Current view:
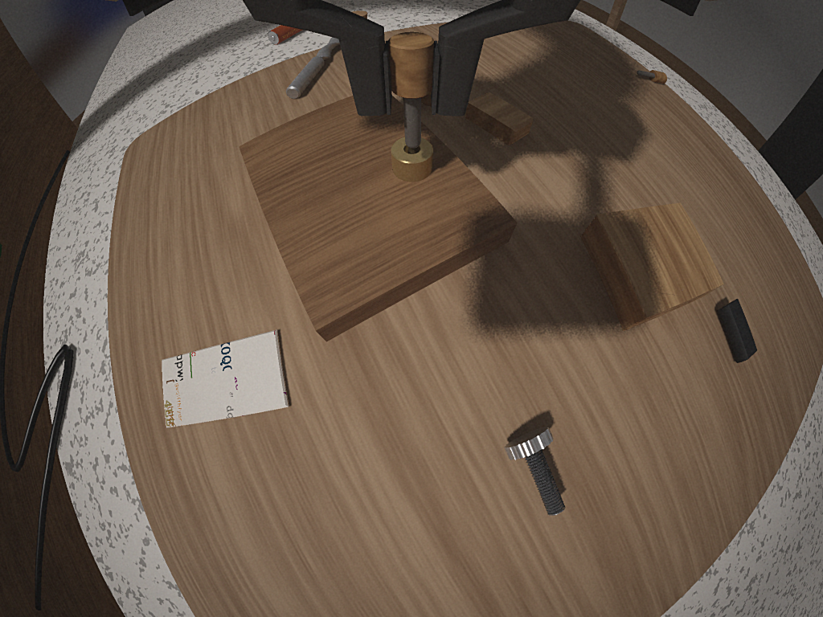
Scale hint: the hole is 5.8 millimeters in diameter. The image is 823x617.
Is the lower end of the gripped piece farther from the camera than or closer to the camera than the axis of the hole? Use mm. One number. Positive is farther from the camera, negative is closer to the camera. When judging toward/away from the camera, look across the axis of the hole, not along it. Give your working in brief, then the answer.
Tip at (413, 146), hole at (412, 148)
Gap along the axis ≈ 8.9 mm
Pushed straight in, it lands at (413, 165)
Its miss has a component of 17.3 px closer to the camera
Scale that way ≈ 1.92 px/mm
Offset = 17.3 / 1.92 = 9.0 mm
Answer: -9.0
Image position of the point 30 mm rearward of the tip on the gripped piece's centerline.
(411, 64)
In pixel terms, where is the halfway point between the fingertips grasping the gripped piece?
(411, 105)
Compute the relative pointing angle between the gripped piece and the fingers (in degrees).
2 degrees
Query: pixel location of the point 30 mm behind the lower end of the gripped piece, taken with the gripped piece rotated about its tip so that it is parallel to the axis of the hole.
(412, 63)
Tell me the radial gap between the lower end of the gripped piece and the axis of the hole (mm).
9.0 mm
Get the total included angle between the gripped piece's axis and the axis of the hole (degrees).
1 degree
